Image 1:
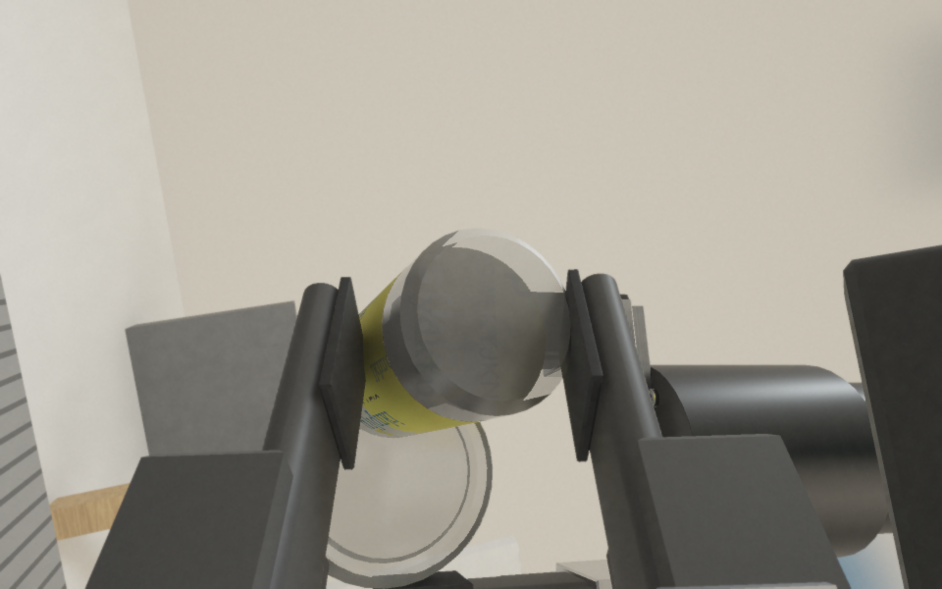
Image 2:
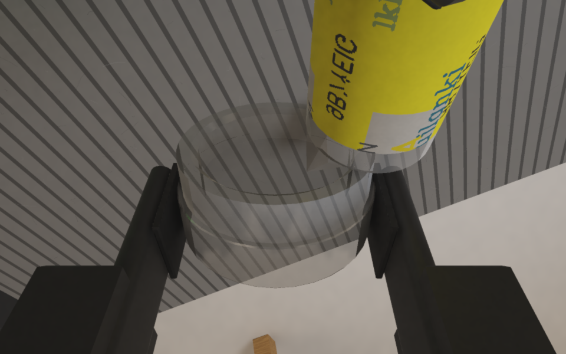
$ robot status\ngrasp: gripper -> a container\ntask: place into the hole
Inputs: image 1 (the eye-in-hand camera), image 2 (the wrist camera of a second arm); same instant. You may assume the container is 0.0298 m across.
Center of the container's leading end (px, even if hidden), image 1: (391, 373)
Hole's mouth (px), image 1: (385, 471)
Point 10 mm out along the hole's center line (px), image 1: (382, 471)
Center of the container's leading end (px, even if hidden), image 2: (366, 128)
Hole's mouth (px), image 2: (276, 142)
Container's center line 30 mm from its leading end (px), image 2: (398, 10)
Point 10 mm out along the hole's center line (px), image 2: (275, 105)
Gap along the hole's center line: 4.8 mm
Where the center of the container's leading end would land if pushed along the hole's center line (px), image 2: (364, 145)
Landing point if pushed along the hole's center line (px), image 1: (391, 376)

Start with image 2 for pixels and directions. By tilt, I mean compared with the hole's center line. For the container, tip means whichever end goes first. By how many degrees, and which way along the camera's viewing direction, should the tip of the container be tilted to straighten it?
19° toward the camera

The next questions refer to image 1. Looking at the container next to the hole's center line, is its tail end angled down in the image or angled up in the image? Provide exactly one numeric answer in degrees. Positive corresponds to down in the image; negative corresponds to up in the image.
-1

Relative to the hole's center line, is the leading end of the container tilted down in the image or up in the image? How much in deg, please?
Down, 1°
